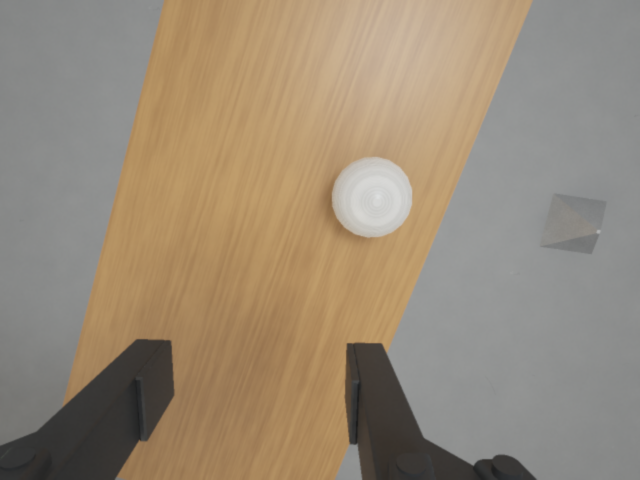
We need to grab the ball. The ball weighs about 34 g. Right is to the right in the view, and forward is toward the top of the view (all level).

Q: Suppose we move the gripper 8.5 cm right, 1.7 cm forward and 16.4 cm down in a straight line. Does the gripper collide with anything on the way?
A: Yes.
